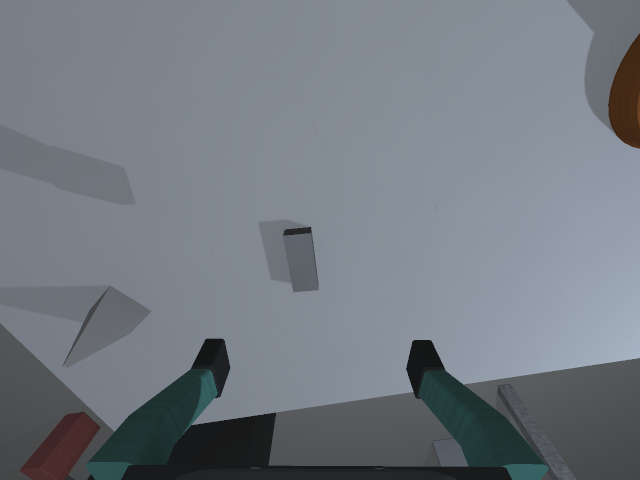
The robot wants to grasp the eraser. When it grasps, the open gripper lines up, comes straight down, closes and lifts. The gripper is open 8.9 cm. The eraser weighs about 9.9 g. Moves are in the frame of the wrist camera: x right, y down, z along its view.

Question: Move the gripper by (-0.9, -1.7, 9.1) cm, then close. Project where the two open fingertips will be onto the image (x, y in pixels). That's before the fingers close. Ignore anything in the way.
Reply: (255, 286) and (361, 286)

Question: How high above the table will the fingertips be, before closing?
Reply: 0.6 cm

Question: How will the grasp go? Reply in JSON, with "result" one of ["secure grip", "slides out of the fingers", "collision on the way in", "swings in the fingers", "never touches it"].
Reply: {"result": "secure grip"}

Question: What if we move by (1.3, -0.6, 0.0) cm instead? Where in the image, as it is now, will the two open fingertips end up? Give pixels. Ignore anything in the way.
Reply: (253, 342) and (434, 343)

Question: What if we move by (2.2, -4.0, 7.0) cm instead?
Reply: (288, 261) and (405, 262)

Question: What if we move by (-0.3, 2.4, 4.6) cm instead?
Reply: (247, 360) and (380, 361)

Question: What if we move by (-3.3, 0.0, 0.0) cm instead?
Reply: (160, 353) and (341, 355)
